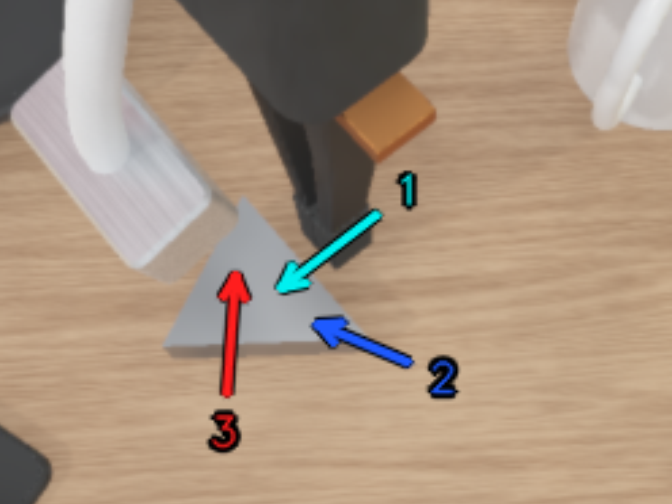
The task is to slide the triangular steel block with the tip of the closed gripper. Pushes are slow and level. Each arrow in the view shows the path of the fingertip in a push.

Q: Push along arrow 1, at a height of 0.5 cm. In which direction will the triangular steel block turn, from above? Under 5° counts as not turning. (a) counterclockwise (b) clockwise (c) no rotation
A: c
